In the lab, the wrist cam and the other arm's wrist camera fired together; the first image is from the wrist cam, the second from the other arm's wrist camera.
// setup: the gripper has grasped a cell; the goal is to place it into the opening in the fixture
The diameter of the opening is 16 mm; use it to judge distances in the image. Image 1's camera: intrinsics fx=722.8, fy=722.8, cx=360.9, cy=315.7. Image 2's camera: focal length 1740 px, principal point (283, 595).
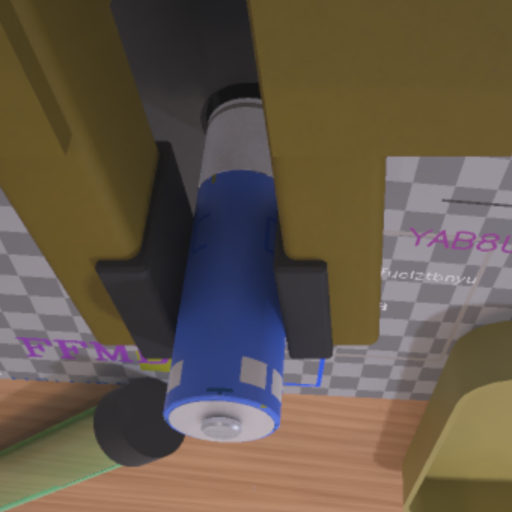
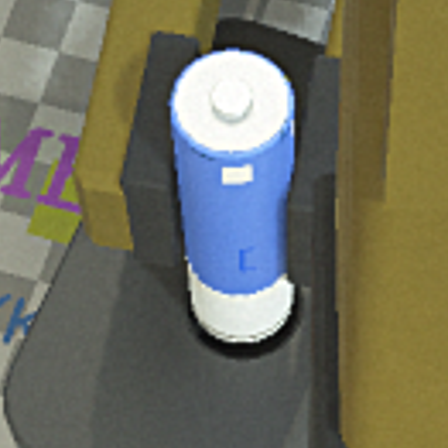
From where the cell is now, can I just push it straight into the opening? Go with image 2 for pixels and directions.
Yes. It's lined up and straight, so push it straight in.
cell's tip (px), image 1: (253, 131)
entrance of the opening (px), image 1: (255, 125)
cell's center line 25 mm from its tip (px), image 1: (239, 258)
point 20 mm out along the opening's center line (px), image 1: (245, 223)
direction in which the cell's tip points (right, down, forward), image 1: [0.00, -0.85, 0.52]
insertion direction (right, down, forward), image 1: [0.00, -0.85, 0.52]
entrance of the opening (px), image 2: (243, 304)
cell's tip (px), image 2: (241, 297)
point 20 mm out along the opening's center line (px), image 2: (239, 236)
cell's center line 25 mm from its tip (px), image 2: (237, 210)
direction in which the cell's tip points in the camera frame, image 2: [0.00, 0.29, 0.96]
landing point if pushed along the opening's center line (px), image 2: (242, 302)
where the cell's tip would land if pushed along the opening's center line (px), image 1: (254, 124)
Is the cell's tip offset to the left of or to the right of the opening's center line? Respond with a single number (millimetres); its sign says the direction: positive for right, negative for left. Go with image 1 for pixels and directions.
-0.2
